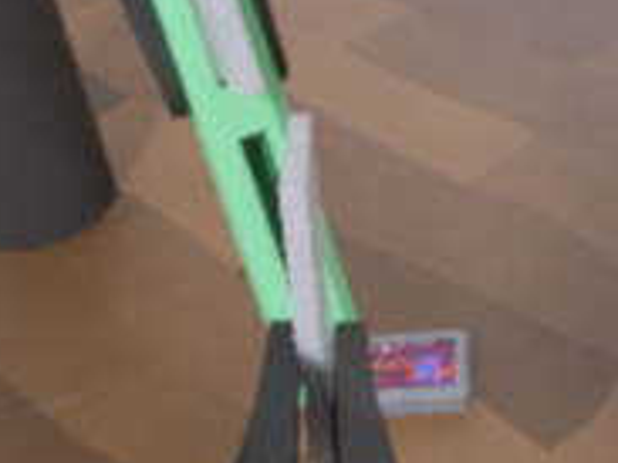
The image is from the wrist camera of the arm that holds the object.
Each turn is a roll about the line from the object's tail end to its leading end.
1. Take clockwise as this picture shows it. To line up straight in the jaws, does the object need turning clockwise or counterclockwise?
clockwise
